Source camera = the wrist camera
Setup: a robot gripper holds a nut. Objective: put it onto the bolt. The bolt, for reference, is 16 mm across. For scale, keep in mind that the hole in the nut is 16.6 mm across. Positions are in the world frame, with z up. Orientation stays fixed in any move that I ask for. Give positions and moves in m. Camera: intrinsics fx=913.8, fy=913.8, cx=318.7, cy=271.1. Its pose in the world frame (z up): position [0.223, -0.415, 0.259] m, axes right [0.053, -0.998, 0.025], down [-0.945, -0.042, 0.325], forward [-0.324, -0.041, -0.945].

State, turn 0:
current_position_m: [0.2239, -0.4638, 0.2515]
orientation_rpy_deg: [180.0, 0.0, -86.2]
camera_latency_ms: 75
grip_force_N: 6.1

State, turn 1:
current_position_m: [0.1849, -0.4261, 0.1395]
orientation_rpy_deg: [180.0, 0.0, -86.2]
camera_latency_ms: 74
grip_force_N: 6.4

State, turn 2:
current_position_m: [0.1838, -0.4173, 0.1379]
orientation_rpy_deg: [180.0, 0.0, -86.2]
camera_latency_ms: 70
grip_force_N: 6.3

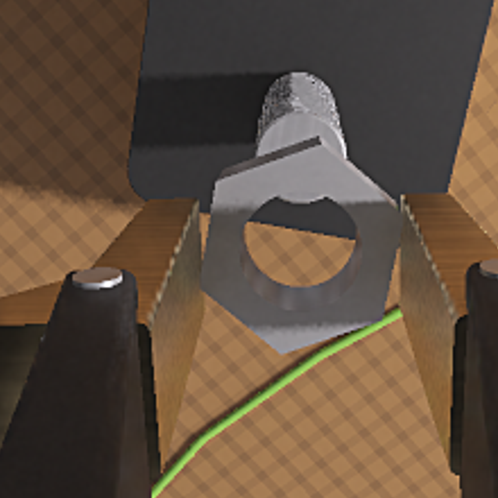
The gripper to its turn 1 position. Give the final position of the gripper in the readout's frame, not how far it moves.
[0.1849, -0.4261, 0.1395]
